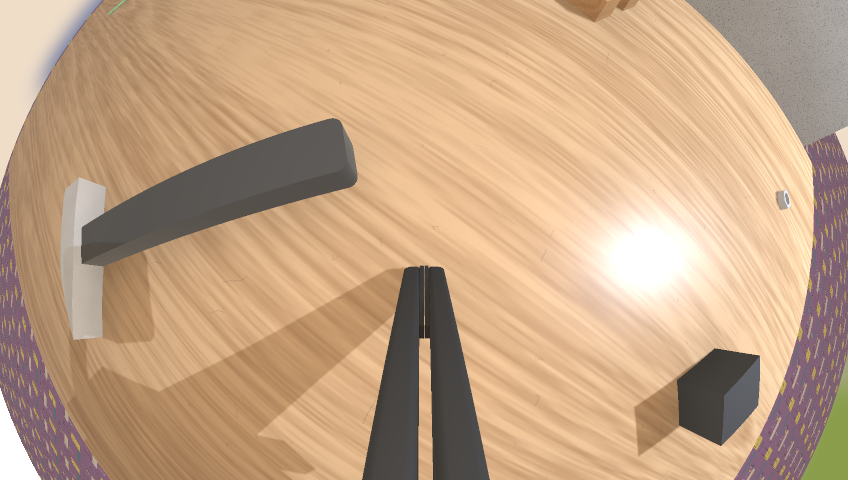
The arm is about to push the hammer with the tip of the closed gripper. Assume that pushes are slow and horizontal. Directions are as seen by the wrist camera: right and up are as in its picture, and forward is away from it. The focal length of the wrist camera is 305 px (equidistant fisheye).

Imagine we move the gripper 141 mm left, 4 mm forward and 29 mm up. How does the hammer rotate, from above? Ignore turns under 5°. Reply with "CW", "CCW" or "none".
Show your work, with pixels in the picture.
The push goes from [424, 272] to [170, 212].
In the picture, it goes mostly left.
The center of mass is at [88, 242]. Projected to the push's height, it's at [97, 243].
The push's line passes above the center of mass.
Pushing left, above the center of mass, turns it counterclockwise.
Answer: CCW

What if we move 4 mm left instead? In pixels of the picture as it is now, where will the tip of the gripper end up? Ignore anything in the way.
[413, 272]

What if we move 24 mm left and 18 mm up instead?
[365, 227]

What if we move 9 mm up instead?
[424, 250]

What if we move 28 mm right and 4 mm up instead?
[491, 260]

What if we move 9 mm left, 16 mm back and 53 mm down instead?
[401, 405]

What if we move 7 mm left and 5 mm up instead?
[406, 259]
